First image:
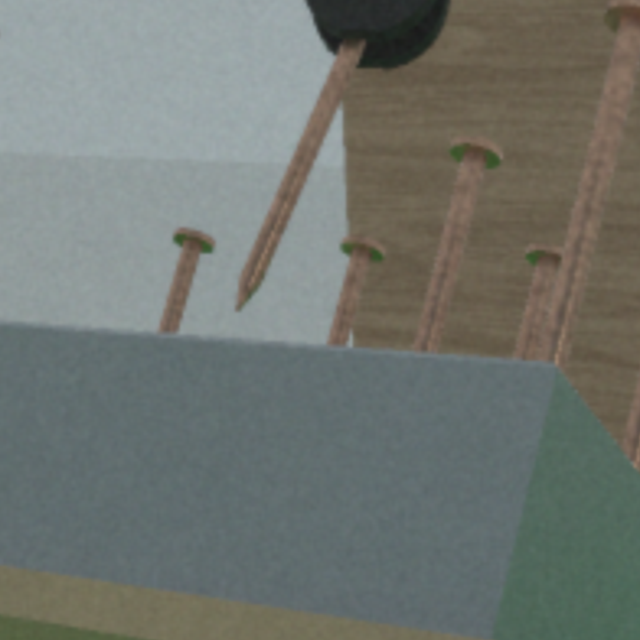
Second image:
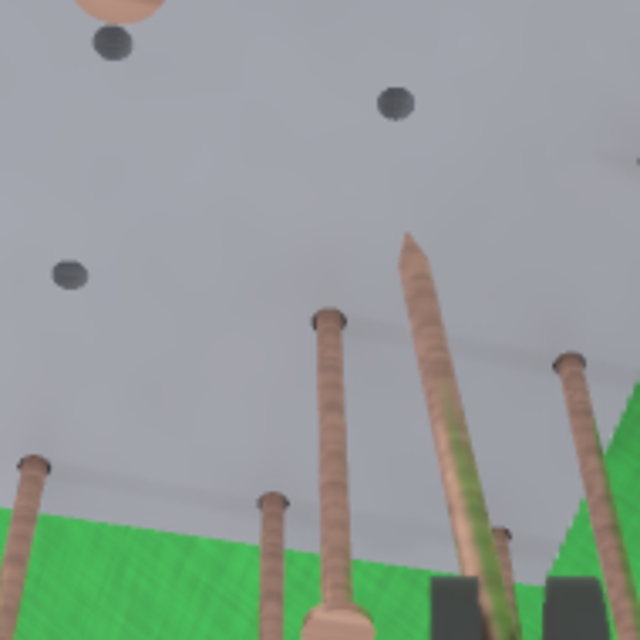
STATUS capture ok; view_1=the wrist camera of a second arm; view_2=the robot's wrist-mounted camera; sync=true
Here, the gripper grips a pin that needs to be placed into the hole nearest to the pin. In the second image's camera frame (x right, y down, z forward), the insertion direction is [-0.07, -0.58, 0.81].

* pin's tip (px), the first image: (236,311)
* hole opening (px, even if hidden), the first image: (183,469)
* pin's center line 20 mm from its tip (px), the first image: (296,174)
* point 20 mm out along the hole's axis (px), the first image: (226,317)
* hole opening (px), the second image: (396,103)
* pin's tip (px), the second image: (406,233)
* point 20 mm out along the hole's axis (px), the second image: (408,216)
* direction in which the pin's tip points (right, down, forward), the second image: [-0.15, -0.66, 0.73]
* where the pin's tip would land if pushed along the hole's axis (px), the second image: (394,113)
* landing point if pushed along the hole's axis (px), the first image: (192,470)

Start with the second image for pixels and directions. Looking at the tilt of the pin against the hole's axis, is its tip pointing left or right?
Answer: left

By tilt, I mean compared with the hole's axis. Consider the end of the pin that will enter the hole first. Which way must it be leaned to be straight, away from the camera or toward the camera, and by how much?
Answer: Away from the camera, 6.6°

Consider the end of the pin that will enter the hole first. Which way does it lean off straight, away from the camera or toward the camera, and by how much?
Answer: Toward the camera, 6.6°

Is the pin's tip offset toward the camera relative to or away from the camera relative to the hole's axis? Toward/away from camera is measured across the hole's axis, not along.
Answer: away

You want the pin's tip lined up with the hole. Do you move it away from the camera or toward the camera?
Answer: toward

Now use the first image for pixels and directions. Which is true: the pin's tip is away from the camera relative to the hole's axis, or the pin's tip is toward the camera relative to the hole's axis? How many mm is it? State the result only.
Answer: toward, 0.5 mm

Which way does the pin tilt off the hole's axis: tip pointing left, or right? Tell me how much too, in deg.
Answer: left, 7.3 degrees

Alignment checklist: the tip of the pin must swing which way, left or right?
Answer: right

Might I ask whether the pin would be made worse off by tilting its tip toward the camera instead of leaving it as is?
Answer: Yes

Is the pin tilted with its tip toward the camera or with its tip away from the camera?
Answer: It's tilted 2.5° with its tip toward the camera.
